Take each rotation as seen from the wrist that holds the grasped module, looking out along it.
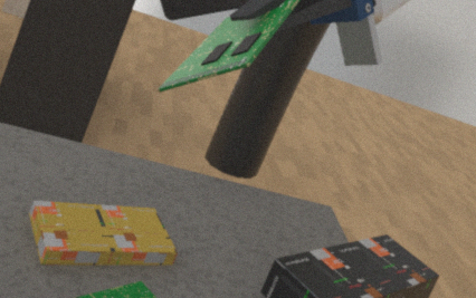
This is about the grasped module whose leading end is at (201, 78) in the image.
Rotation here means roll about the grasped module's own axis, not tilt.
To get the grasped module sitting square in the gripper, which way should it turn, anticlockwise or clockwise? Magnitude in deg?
anticlockwise, 10 degrees

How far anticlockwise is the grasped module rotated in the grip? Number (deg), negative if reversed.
-10
